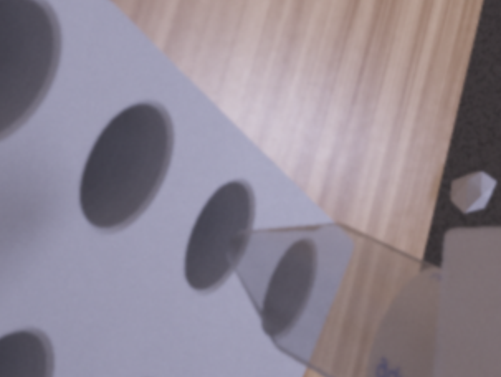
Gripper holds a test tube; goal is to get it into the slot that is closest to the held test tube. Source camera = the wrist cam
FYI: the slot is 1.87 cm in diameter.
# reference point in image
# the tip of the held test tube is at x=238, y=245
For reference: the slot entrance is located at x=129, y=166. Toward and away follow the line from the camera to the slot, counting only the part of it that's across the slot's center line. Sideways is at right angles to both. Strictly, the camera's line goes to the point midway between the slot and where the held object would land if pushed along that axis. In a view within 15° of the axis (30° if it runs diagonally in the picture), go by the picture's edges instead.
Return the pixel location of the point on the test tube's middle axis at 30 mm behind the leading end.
x=398, y=331
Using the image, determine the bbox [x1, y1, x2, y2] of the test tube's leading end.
[226, 230, 250, 261]
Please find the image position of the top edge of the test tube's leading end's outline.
x=245, y=230
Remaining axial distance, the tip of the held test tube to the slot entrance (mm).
22.3 mm
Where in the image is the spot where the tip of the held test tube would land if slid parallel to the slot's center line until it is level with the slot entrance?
x=116, y=205
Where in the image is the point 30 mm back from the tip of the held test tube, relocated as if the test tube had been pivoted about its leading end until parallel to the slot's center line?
x=425, y=307
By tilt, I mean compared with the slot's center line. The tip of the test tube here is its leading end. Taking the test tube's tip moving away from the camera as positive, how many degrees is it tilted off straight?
10°
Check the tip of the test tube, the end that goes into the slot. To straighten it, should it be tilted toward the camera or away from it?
Toward the camera
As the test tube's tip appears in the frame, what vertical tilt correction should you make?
Tip tilted down
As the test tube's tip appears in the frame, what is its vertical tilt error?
Tip tilted up
